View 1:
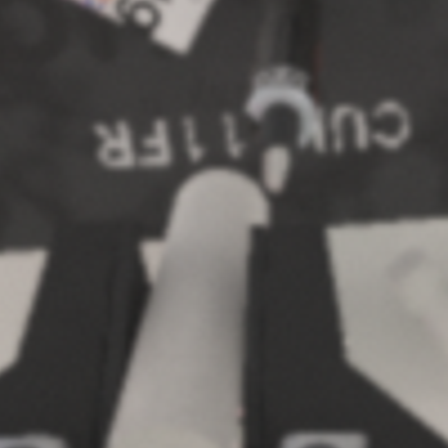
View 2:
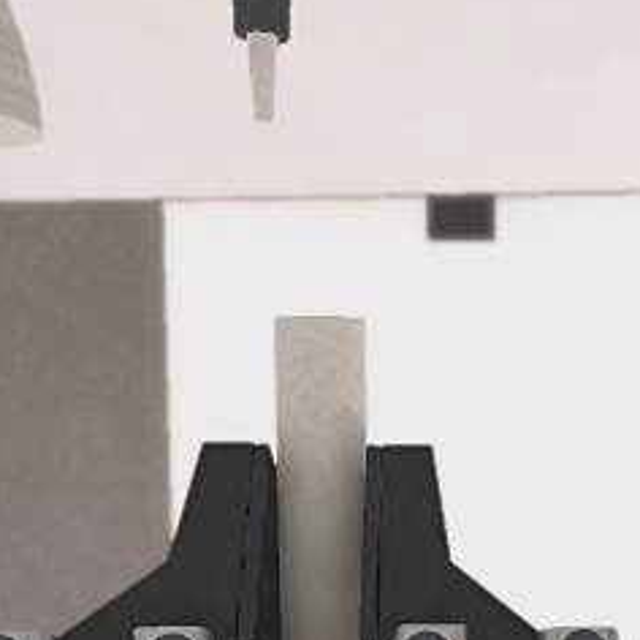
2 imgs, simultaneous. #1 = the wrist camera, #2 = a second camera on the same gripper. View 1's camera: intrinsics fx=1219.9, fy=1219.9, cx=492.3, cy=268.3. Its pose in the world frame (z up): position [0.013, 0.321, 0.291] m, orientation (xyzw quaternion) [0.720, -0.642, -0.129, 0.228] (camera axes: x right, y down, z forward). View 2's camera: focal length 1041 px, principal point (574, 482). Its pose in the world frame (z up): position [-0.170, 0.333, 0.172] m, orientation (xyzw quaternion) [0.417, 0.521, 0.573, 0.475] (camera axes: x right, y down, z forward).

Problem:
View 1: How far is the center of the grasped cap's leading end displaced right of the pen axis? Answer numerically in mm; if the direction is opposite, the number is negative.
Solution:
-5.6
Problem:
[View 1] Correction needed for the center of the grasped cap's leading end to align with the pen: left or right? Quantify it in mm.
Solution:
5.6 mm right
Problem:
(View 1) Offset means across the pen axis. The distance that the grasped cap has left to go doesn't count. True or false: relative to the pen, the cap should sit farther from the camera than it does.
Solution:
True
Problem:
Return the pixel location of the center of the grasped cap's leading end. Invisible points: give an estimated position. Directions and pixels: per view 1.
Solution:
(222, 209)
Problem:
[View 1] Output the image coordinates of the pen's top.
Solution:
(274, 184)
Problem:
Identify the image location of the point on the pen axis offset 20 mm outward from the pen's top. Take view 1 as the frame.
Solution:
(266, 260)
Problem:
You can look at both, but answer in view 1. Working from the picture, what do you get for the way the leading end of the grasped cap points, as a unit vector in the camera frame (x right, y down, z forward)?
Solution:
[-0.10, -0.49, 0.86]
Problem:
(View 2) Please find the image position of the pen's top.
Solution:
(263, 122)
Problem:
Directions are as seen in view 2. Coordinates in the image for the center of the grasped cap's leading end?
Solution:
(319, 317)
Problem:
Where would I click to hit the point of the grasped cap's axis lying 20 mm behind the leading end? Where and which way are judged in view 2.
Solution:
(323, 498)
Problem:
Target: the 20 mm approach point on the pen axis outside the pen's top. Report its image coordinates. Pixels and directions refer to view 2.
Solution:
(266, 322)
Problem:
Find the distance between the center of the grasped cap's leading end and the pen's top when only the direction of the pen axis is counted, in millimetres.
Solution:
19.2
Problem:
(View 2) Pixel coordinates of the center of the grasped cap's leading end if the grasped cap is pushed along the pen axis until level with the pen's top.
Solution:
(318, 137)
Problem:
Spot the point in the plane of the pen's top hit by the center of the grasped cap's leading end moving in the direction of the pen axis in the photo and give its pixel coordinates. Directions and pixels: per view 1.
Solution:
(235, 140)
